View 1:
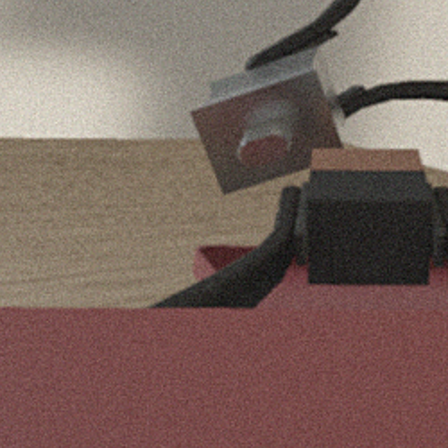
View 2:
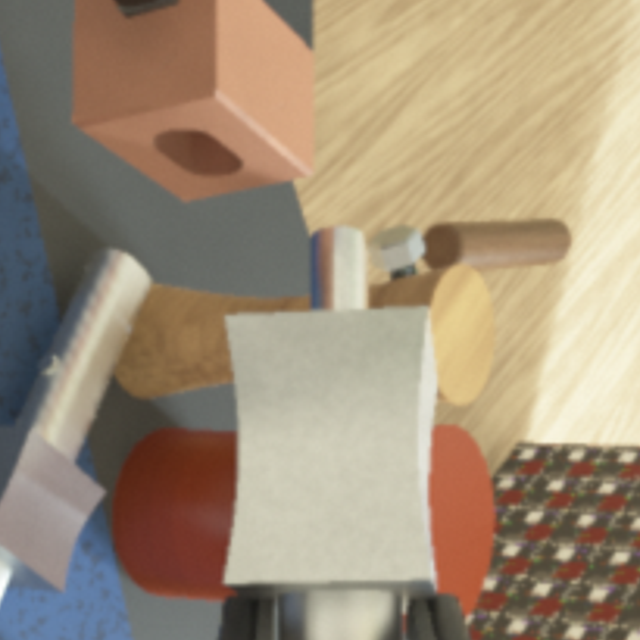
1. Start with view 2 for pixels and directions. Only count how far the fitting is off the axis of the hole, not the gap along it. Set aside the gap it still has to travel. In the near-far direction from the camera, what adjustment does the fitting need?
Move it nearer the camera.
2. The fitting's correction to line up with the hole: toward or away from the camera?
Toward
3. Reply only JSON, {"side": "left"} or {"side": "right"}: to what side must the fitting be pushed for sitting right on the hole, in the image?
{"side": "left"}
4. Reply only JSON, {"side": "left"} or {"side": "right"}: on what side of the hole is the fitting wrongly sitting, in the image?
{"side": "right"}
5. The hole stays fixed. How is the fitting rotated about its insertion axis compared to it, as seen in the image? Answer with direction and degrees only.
clockwise 19 degrees
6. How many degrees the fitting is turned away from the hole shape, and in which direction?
19° clockwise
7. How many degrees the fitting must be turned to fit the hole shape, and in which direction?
19° counterclockwise
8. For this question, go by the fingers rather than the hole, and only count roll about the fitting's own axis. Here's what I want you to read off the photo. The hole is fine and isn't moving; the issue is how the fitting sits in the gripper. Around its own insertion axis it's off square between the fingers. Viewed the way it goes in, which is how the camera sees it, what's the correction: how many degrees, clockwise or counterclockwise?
7 degrees clockwise
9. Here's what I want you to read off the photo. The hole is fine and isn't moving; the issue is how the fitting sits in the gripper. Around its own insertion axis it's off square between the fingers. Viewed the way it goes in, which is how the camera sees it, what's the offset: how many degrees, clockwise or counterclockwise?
7 degrees counterclockwise
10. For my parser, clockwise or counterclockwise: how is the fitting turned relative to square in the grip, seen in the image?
counterclockwise
